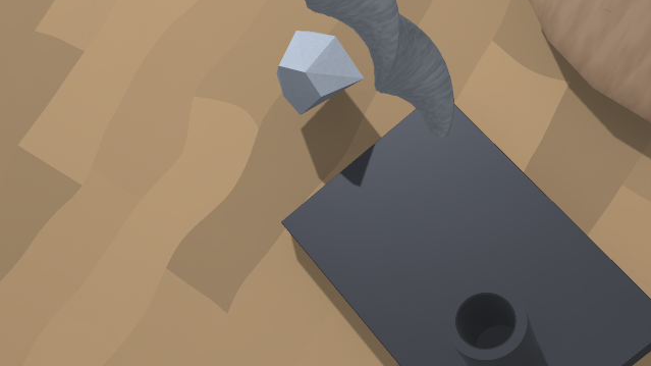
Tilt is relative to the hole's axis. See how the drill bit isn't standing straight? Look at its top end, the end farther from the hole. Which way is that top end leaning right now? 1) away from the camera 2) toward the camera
1
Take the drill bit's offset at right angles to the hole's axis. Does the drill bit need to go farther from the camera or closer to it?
Closer to the camera, by 13 mm.
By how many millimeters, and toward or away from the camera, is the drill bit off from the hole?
13 mm away from the camera.
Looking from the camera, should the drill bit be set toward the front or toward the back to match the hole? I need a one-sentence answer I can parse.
It should be set toward the front.
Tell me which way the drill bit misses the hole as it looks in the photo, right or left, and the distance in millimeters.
Right, 7 millimeters
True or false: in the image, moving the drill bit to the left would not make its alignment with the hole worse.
True
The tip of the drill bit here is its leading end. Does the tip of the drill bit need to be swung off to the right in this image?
No.
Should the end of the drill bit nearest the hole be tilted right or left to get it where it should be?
left
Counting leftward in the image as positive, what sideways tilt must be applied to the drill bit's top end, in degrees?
-7°
